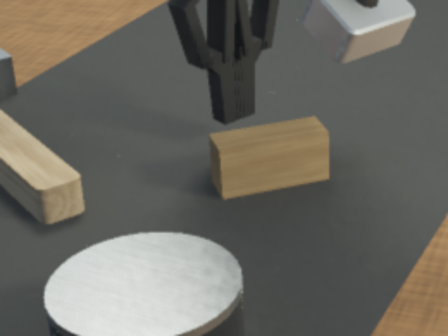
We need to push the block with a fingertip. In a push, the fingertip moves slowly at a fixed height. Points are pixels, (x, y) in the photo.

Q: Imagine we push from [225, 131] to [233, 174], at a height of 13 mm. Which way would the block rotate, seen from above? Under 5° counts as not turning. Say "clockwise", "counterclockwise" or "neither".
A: counterclockwise
